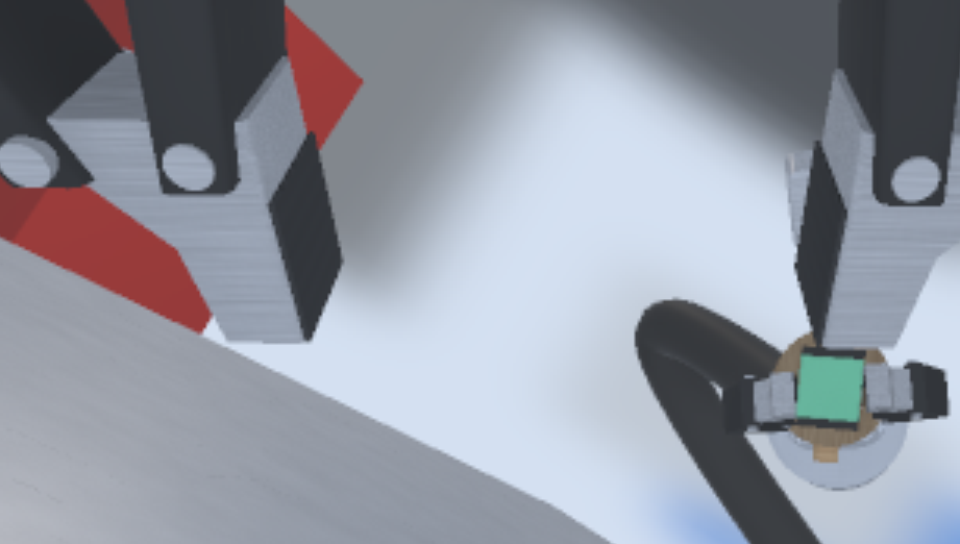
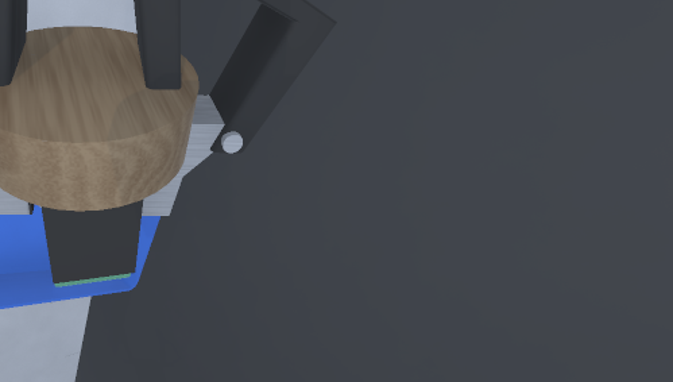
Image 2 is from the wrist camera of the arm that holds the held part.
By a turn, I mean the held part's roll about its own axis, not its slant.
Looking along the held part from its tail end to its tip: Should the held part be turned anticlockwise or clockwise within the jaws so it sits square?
Clockwise

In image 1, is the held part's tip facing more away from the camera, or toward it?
Toward

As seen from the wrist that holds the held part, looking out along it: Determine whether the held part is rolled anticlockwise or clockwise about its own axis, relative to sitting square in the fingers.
Anticlockwise

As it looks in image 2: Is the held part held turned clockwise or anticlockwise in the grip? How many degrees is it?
Anticlockwise, 10°
